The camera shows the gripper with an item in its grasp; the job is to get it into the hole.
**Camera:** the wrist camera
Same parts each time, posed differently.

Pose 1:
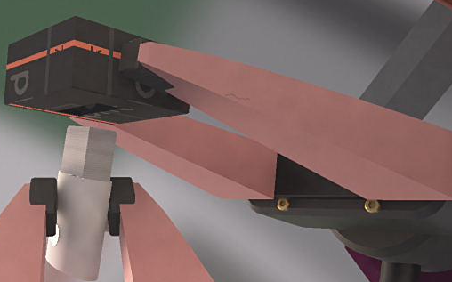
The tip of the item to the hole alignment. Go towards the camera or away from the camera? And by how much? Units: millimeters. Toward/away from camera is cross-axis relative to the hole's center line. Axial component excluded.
2 mm towards
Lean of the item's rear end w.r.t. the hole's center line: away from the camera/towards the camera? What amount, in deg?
7° away
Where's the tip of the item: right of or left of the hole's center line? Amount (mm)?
1 mm right
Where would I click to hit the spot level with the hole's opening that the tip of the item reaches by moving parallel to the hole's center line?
x=91, y=111

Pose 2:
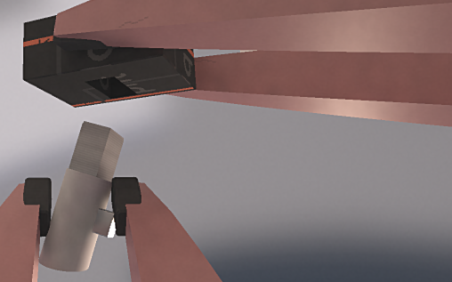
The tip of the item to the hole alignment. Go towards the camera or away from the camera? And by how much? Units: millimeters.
1 mm away
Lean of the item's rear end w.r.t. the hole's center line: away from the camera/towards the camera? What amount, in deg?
7° away
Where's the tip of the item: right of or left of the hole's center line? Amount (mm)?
2 mm left
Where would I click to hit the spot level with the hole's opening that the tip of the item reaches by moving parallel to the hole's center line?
x=103, y=87

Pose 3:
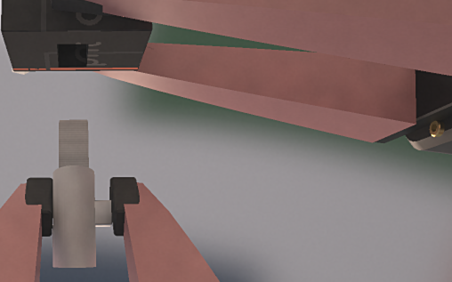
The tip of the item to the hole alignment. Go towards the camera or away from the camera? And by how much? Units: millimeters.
0 mm
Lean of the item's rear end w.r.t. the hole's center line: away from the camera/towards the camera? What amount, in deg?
0°
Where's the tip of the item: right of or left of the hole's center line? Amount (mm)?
0 mm
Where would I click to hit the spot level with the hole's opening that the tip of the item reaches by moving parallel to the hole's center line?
x=72, y=56
